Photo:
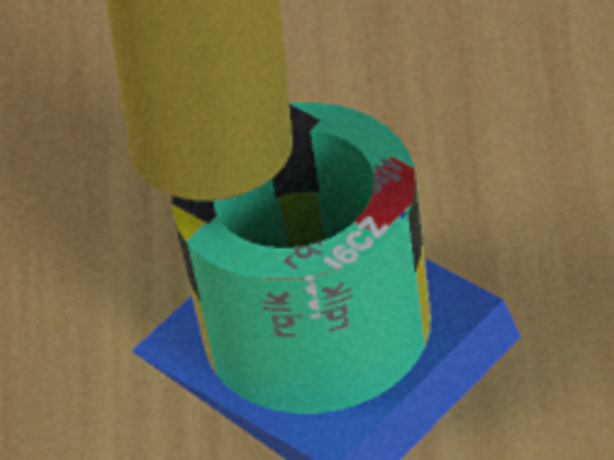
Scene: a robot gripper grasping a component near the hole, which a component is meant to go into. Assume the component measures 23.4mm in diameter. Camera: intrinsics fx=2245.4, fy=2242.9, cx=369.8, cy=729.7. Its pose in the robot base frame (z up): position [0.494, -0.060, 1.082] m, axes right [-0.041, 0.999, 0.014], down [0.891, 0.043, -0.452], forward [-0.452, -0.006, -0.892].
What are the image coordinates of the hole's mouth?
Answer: (293, 188)

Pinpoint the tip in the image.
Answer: (212, 156)

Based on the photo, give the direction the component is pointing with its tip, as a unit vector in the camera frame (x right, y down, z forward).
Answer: [0.04, 0.59, 0.80]

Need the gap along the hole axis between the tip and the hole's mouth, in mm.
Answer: 5.0

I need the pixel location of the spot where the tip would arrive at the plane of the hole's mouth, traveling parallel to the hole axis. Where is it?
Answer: (217, 182)

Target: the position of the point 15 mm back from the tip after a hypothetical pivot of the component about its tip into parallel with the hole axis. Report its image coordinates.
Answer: (195, 76)

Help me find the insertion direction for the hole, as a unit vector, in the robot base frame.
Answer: [0.09, 0.12, -0.99]

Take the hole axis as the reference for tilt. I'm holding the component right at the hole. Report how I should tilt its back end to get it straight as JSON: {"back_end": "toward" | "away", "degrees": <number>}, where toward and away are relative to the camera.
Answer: {"back_end": "toward", "degrees": 4}

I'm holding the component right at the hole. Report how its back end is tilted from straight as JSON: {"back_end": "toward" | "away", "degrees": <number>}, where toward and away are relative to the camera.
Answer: {"back_end": "away", "degrees": 4}

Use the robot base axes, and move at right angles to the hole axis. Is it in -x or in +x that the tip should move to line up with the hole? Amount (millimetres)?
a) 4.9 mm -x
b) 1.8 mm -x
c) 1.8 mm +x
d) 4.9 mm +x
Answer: c

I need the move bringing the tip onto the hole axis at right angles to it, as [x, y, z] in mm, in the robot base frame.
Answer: [1.8, 11.2, 1.5]

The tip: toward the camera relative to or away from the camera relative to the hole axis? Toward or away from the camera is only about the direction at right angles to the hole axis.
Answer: Away

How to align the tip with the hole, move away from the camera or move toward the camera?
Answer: Toward

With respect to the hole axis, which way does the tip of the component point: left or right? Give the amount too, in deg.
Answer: 4° left

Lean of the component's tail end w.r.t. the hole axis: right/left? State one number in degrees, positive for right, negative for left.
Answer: 4

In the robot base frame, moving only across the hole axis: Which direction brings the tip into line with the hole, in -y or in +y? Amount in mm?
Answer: 11.2 mm +y
